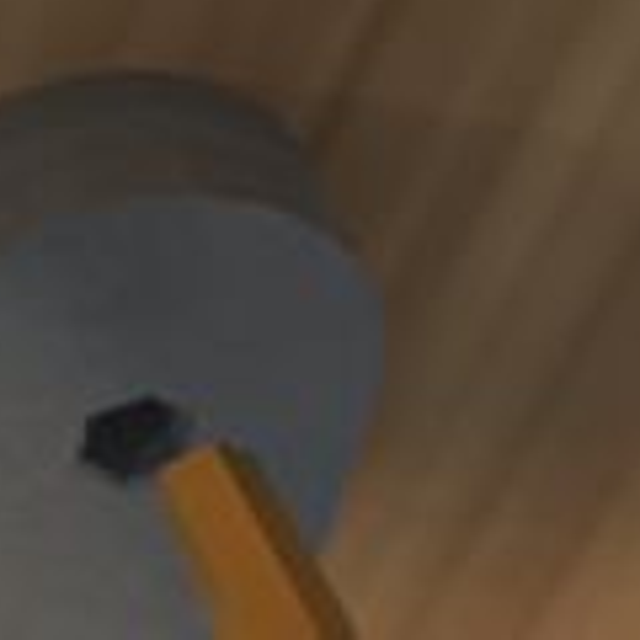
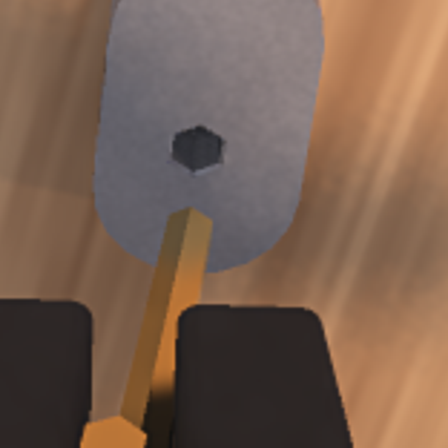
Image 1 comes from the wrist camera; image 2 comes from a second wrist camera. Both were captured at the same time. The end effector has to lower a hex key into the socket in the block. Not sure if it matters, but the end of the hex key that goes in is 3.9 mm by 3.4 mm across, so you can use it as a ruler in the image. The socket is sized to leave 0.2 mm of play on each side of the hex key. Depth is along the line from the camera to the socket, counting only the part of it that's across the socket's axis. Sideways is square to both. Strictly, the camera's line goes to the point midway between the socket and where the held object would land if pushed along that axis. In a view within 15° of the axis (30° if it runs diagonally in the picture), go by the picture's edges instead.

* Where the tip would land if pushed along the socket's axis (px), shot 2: [190, 187]
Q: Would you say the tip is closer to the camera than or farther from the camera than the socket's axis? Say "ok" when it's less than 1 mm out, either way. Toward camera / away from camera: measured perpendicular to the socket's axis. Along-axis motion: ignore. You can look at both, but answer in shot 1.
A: Closer
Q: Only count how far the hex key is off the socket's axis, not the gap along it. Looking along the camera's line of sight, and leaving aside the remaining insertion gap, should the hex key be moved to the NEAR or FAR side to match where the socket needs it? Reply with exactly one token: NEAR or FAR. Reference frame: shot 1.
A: FAR
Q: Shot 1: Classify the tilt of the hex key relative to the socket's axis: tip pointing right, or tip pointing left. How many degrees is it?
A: Left, 8°
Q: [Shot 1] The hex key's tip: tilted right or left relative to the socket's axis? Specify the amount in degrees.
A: Left, 8°
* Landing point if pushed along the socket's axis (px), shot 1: [162, 374]
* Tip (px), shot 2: [190, 226]
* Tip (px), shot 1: [199, 474]
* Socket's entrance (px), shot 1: [139, 445]
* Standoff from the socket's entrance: 4.2 mm
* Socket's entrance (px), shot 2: [196, 151]
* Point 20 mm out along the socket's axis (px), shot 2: [201, 358]
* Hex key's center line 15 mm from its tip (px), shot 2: [156, 378]
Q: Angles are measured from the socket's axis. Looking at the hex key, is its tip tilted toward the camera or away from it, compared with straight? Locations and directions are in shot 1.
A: toward
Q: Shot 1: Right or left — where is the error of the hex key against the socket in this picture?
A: Right
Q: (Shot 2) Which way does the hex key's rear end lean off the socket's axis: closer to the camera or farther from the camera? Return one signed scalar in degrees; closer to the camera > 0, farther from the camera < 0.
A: 3
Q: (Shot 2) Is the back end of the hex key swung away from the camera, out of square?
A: No
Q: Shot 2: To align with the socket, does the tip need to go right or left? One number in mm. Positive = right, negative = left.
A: 0.6
